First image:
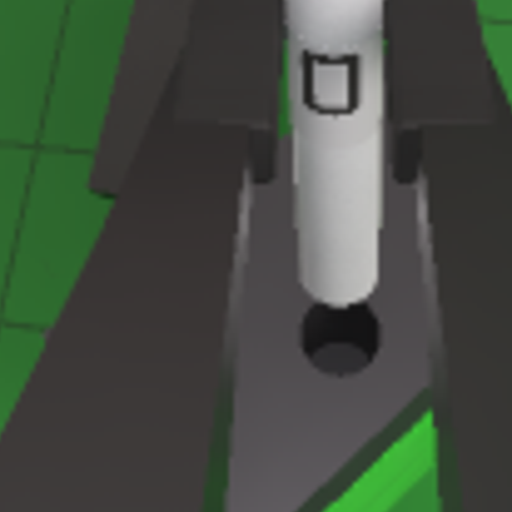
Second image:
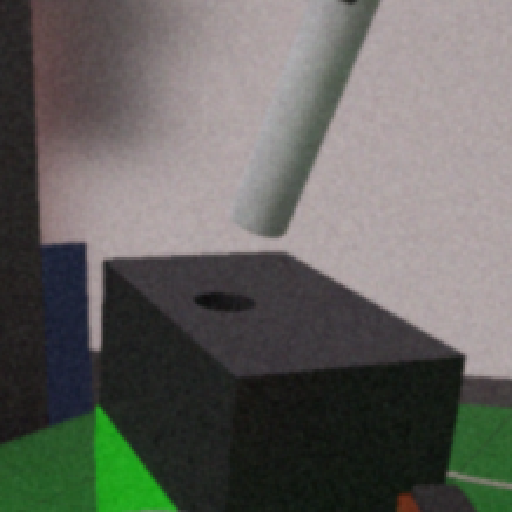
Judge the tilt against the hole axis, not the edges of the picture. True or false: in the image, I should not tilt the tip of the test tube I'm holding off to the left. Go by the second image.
True
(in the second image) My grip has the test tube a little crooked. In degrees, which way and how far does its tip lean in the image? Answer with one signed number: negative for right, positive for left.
16°
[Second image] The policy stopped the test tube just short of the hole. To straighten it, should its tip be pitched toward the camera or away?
Its tip should be pitched toward the camera.
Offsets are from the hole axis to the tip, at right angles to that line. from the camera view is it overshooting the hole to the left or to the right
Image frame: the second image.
to the right
